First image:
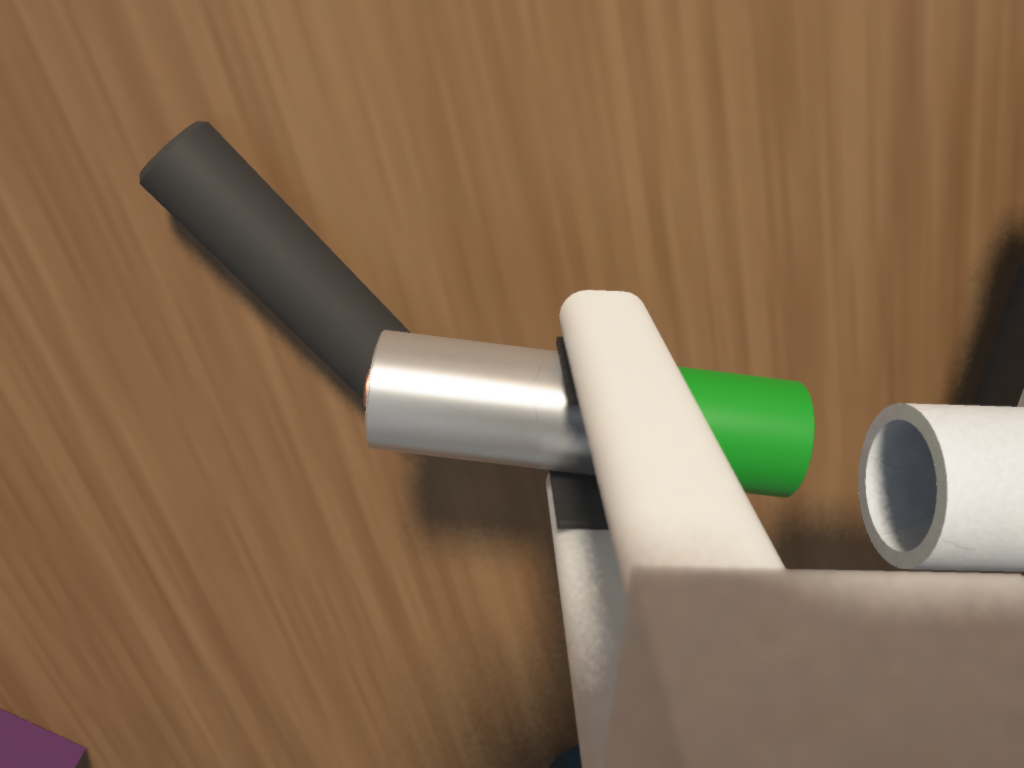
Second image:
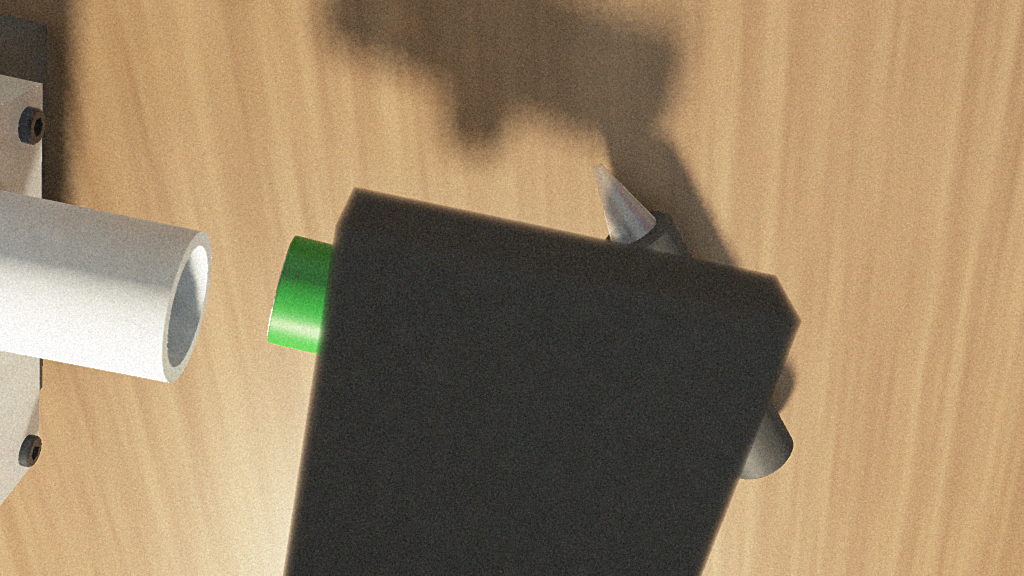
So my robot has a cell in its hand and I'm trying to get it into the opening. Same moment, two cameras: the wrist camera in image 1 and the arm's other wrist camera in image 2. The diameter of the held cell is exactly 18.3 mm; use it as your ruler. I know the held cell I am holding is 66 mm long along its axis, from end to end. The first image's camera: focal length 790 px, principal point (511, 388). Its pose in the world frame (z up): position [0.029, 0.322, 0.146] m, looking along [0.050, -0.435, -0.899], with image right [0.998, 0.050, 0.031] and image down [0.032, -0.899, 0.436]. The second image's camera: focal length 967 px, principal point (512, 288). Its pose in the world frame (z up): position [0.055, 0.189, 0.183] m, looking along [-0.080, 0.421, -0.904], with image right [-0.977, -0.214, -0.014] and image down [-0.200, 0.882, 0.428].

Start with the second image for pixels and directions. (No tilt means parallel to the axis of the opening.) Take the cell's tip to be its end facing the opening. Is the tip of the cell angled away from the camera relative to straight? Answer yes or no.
no

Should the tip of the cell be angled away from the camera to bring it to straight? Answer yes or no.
yes

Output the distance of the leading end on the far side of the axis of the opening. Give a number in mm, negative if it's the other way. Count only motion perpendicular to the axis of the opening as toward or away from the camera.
10.8

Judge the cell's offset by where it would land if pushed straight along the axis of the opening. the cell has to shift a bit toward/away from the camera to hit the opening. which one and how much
toward, 10.8 mm

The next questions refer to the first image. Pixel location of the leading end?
(791, 439)

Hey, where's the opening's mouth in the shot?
(898, 485)

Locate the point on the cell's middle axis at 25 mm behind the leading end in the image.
(633, 420)

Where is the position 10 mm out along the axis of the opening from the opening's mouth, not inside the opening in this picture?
(829, 483)

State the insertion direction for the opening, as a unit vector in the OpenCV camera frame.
[1.00, 0.03, 0.05]

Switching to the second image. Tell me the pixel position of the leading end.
(280, 288)

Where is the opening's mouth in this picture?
(188, 306)

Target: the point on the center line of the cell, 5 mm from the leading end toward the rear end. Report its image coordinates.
(310, 295)

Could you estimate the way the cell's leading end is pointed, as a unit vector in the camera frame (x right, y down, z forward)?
[-0.96, -0.24, -0.16]

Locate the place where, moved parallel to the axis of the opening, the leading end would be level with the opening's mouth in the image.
(211, 274)

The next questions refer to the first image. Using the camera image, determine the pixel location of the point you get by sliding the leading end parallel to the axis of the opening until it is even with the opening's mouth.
(861, 441)

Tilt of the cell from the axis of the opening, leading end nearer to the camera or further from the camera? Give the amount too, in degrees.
1° nearer
